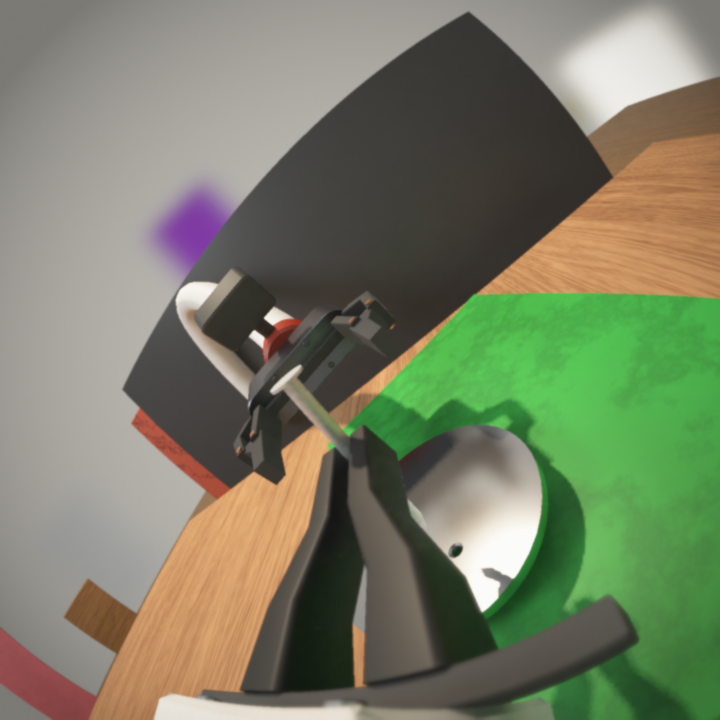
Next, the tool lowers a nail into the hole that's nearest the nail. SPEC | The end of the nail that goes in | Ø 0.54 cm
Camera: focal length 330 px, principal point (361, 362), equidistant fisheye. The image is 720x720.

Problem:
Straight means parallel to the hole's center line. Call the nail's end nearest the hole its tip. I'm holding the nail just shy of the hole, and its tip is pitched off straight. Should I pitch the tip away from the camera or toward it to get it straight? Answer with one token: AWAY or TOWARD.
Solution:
TOWARD

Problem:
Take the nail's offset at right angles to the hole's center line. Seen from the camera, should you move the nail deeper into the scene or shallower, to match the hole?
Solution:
Deeper

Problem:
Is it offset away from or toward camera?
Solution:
Toward

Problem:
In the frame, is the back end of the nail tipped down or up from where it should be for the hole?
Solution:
up
